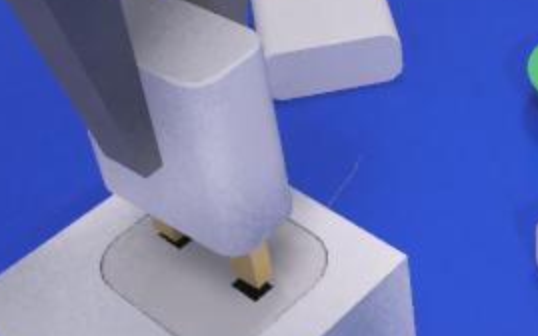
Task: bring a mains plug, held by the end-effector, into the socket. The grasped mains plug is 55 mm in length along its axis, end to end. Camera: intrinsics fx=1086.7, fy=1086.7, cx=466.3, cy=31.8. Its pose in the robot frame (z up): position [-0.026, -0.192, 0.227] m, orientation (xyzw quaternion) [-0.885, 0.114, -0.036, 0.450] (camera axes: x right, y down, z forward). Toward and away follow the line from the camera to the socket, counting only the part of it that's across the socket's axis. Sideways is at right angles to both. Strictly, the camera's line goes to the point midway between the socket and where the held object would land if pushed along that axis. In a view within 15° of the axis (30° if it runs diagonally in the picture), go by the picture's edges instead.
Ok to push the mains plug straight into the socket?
No. Twist the mains plug 4 degrees clockwise, as seen from its back end. Then push it straight in.
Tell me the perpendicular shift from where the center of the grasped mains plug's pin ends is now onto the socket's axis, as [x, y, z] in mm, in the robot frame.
[-0.1, 0.2, 0.0]
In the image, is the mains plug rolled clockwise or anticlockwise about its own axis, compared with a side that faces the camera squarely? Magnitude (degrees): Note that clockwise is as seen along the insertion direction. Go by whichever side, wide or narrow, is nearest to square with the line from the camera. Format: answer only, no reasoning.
Anticlockwise, 34 degrees
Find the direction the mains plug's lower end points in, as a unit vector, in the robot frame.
[0.00, 0.00, -1.00]
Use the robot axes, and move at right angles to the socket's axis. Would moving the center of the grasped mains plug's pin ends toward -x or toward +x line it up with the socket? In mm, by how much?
-x, 0.1 mm
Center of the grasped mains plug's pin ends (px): x=212, y=253
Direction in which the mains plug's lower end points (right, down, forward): [0.04, 0.80, 0.59]
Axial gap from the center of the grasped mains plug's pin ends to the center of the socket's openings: 2.1 mm
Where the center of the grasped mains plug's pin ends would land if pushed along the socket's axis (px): x=214, y=260
